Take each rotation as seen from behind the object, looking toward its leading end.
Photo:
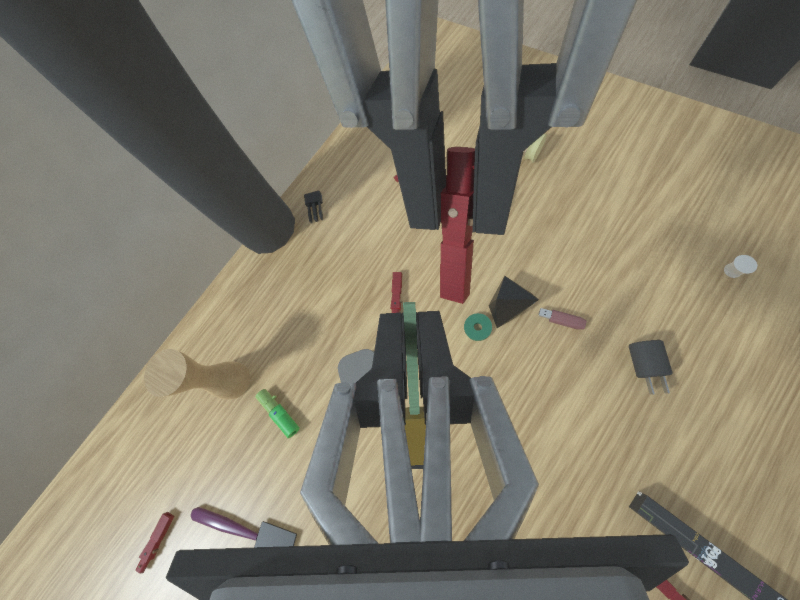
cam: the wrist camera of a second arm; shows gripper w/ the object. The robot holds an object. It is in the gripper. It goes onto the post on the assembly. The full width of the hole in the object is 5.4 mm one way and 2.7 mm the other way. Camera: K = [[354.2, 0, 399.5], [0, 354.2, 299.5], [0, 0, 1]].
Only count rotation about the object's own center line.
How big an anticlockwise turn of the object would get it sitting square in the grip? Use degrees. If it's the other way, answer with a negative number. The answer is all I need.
+13.2

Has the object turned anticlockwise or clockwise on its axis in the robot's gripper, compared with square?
clockwise
